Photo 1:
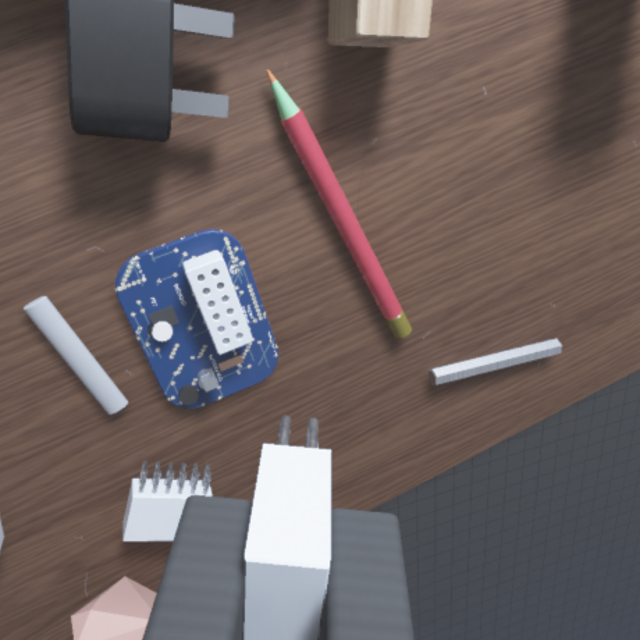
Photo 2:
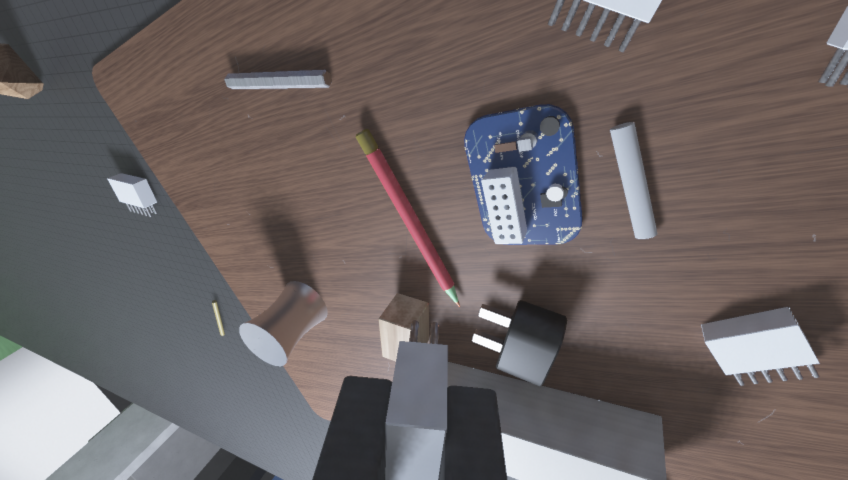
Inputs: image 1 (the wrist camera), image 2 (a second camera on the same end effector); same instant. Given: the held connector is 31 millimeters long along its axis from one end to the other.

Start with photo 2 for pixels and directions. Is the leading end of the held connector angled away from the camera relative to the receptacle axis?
Yes
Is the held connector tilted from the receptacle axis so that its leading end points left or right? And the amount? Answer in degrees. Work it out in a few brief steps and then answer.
Leading end at [421, 359]
30 mm back along its center line: [412, 470]
If it were straight, that would be at [364, 466]
The difference has a component of 43.3 px right
At about 4.89 px/mm, that's 43.3 / 4.89 = 8.9 mm
Its rear end leans asin(8.9 / 30) = 17° that way, so its leading end points left
So: Left, 17°
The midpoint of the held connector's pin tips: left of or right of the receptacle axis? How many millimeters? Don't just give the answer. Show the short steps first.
Leading end at [421, 359], receptacle at [502, 212]
Gap along the axis ≈ 88.1 mm
Pushed straight in, it lands at [501, 210]
Its miss has a component of 1.3 px left
Scale that way ≈ 2.24 px/mm
Offset = 1.3 / 2.24 = 0.6 mm
So: Left, 0.6 mm
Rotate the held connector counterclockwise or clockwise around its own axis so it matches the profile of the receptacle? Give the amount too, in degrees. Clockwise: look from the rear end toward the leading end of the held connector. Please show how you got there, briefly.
Across its leading end, its midline runs from [409, 358] to [434, 361]
Matched to the receptacle, that would run from [409, 361] to [434, 357]
So it's rolled about 19° clockwise
So: Counterclockwise, 19°
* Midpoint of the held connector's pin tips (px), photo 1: [295, 470]
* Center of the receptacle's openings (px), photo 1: [220, 308]
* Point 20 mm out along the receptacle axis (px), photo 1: [231, 331]
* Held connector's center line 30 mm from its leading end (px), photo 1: [281, 624]
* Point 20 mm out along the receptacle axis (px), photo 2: [490, 235]
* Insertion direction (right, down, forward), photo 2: [0.40, -0.52, 0.75]
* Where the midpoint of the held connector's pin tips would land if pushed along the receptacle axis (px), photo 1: [221, 310]
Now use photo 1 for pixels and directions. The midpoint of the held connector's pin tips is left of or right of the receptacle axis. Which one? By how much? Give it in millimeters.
0.0 mm
